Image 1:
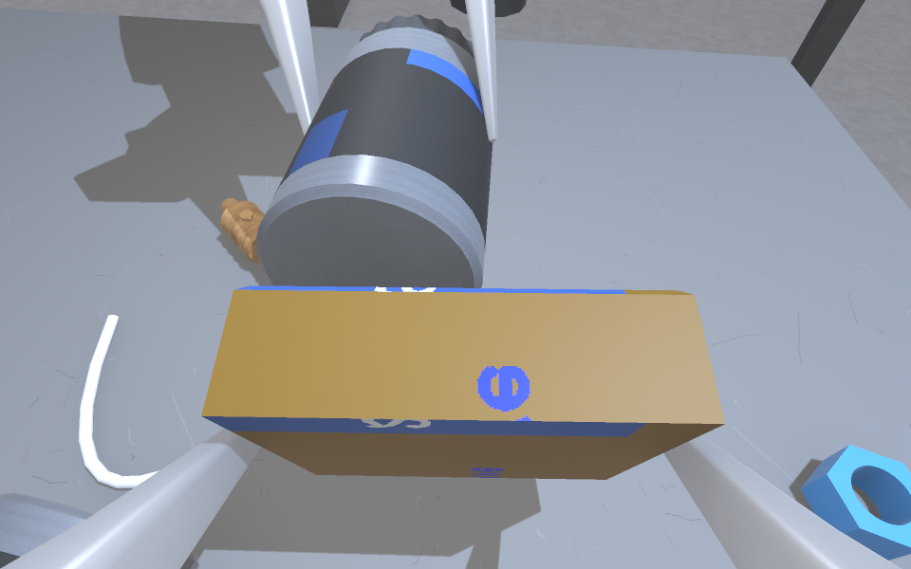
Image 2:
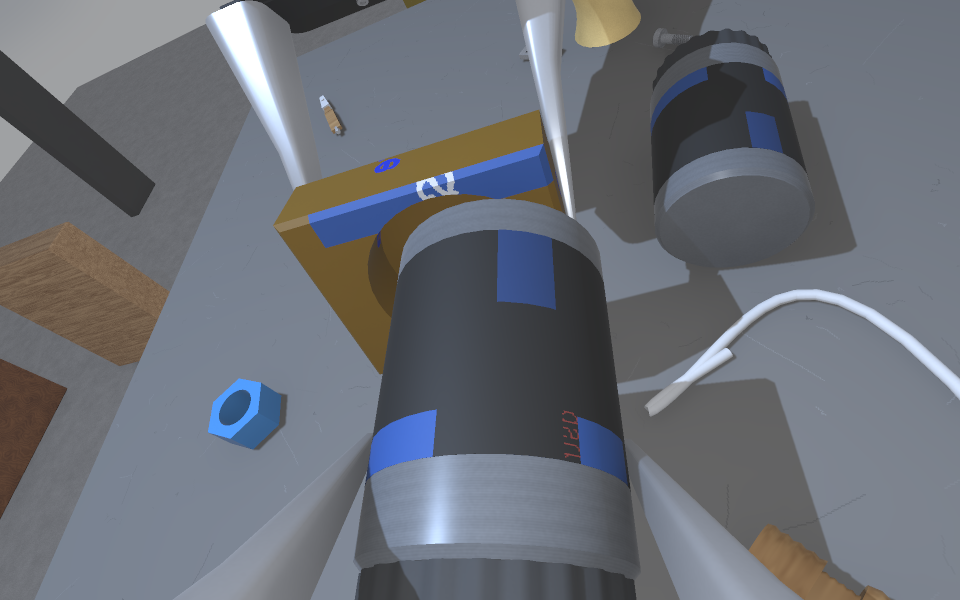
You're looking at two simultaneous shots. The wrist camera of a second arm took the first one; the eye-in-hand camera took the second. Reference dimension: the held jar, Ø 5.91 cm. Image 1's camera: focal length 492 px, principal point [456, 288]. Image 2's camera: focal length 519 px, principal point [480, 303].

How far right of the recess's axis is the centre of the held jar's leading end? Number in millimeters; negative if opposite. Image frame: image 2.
10.8

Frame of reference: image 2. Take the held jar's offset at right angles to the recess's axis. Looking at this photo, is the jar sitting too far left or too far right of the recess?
It's sitting too far right.

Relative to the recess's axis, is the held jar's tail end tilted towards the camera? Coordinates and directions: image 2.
no

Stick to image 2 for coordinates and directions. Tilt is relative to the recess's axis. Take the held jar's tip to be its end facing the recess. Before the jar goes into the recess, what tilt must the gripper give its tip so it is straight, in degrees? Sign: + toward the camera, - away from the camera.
-13°

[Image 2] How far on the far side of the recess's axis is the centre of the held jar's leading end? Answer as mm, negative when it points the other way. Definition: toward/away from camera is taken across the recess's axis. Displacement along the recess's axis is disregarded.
-18.5

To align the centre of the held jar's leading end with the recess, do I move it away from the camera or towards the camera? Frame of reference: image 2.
away

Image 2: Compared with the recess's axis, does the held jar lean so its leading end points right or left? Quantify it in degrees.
1° left

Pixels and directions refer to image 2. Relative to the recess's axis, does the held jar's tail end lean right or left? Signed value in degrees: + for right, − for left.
1
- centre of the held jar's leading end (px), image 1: [369, 279]
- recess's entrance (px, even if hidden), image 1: [433, 352]
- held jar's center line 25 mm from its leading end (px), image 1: [386, 215]
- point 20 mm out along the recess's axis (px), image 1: [436, 286]
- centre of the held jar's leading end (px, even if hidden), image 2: [500, 266]
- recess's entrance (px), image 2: [466, 280]
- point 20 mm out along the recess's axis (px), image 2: [462, 320]
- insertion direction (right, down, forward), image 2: [0.04, -0.67, 0.74]
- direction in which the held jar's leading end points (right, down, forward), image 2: [0.03, -0.82, 0.58]
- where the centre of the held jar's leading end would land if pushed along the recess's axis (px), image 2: [500, 238]
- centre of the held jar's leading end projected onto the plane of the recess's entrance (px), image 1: [363, 332]

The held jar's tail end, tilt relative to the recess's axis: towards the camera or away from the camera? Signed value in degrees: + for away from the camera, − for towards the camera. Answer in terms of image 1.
12
